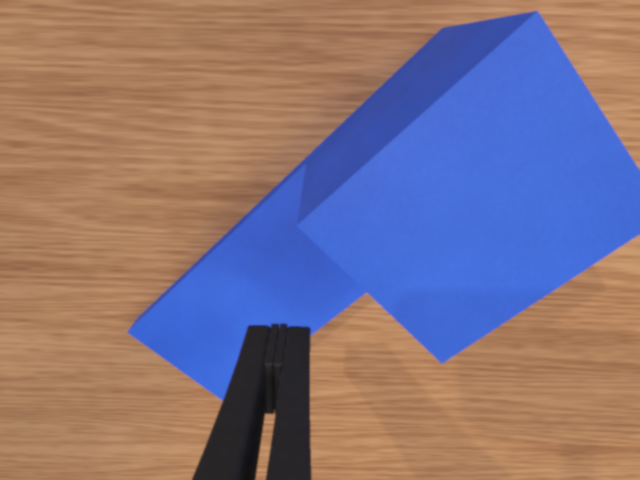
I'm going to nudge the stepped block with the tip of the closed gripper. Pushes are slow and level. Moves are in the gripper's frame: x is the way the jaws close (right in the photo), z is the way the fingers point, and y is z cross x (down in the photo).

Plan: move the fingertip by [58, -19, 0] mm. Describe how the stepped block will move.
It slides, and turns counterclockwise by about 25° (seen from above).

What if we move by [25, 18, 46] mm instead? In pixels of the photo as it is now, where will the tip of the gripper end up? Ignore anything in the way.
[353, 309]
